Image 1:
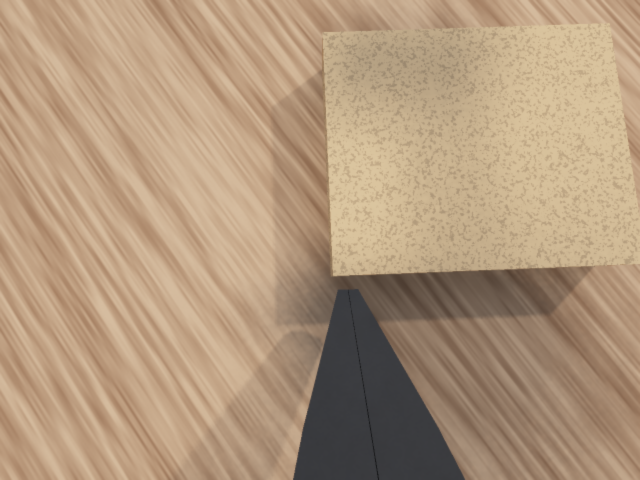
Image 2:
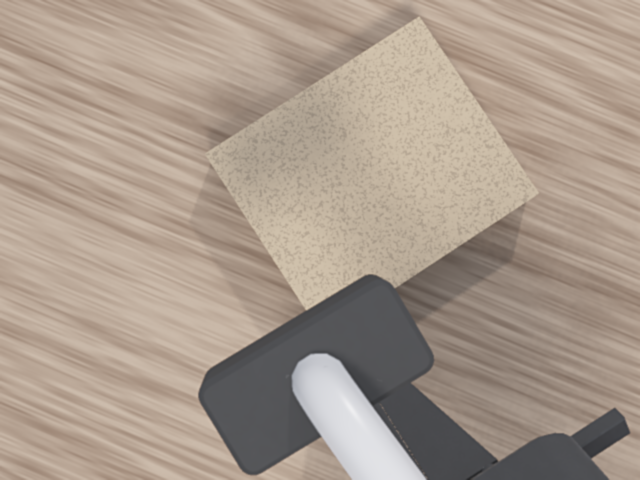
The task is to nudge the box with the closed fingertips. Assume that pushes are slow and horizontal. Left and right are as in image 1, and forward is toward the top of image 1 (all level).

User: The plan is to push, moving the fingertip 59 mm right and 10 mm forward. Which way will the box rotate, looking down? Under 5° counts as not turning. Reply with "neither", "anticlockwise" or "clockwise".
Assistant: neither
